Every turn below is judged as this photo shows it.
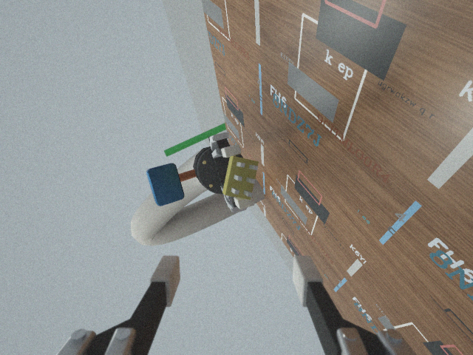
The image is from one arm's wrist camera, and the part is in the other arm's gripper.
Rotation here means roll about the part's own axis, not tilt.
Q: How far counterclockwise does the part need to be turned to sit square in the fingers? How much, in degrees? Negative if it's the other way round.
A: 27
